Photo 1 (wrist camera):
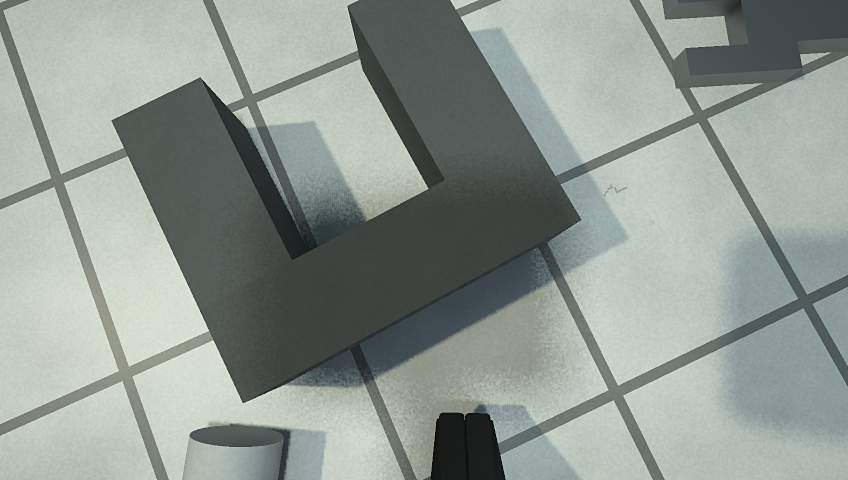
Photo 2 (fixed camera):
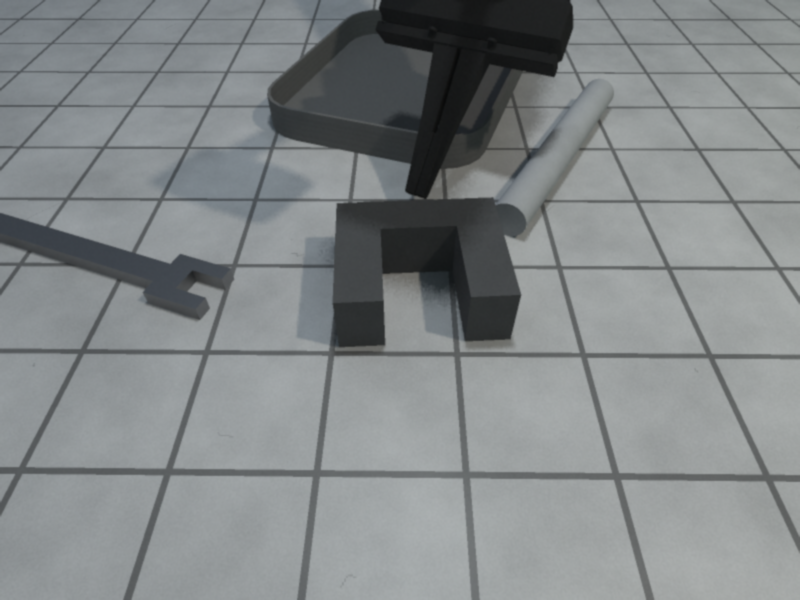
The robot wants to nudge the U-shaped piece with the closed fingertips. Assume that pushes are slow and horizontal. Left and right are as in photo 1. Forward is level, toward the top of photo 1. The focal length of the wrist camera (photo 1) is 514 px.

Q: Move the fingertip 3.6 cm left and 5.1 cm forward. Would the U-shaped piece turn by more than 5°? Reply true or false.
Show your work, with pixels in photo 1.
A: The push goes from [463, 421] to [315, 207].
In photo 1, it goes mostly up.
The center of mass is at [361, 204].
The push's line passes left of the center of mass.
Pushing up, left of the center of mass, turns it clockwise.
Answer: true
